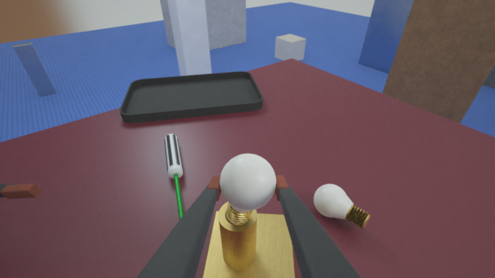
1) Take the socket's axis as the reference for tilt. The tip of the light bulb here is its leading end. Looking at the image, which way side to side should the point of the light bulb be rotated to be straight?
Right

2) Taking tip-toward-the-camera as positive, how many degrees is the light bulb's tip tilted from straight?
-7 degrees

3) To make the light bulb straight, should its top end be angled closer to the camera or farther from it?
It should be angled farther from the camera.

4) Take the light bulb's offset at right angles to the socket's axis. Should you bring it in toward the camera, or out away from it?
Out away from it

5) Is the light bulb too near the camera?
Yes

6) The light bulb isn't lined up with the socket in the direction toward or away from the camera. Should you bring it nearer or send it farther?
Farther
